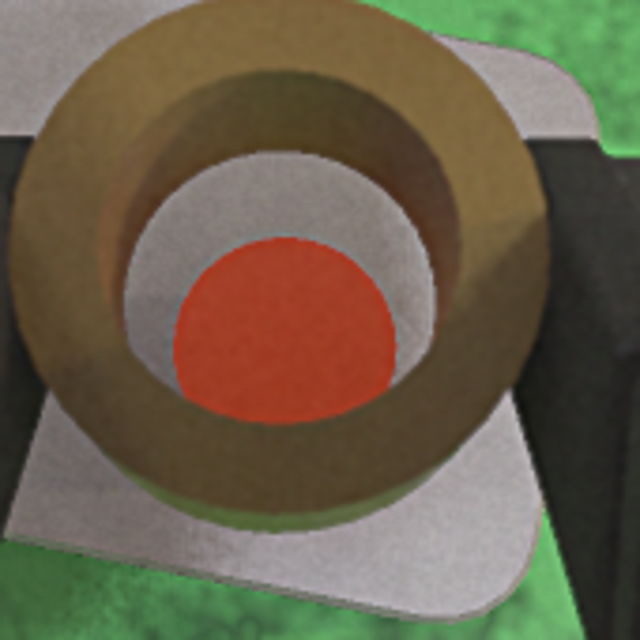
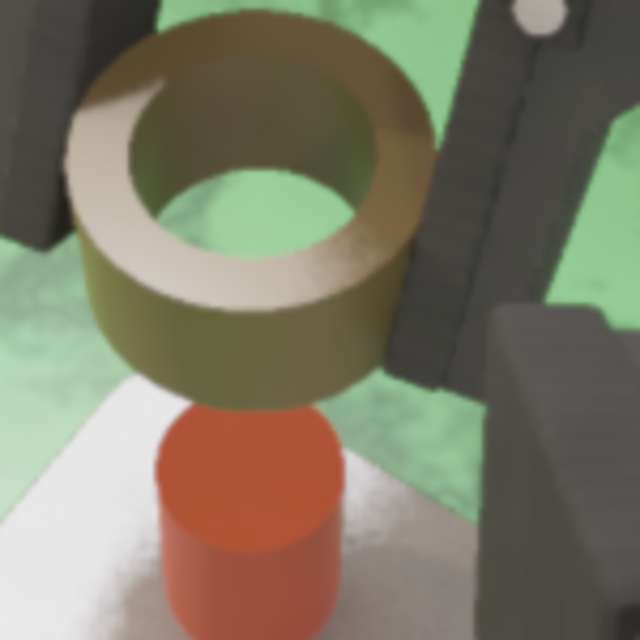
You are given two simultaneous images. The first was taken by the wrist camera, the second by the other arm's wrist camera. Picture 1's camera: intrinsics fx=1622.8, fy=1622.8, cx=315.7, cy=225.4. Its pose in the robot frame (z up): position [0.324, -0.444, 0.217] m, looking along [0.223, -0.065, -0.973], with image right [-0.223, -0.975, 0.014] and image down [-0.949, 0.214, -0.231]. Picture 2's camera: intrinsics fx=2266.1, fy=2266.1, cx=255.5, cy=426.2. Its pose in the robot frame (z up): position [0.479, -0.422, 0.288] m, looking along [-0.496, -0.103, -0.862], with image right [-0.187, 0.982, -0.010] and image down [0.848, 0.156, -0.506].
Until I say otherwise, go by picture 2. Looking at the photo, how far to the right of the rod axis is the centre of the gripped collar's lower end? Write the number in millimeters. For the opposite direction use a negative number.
1.3
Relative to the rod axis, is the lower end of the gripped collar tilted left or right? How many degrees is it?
right, 1°
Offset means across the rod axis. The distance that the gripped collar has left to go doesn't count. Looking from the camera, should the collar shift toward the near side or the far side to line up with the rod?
Near side
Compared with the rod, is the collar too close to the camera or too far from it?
Too far
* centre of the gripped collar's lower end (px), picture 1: (280, 300)
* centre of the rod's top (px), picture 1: (284, 346)
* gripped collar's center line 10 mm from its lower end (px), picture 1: (280, 272)
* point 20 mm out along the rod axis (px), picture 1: (283, 310)
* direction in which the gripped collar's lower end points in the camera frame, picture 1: [-0.02, 0.25, 0.97]
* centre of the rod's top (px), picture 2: (249, 466)
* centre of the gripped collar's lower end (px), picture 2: (256, 265)
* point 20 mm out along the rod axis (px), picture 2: (247, 378)
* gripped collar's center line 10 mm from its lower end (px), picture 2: (254, 209)
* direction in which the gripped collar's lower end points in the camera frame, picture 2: [0.02, 0.50, 0.87]
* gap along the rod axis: 38.7 mm
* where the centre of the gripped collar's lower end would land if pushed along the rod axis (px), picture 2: (260, 449)
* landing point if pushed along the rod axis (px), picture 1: (282, 371)
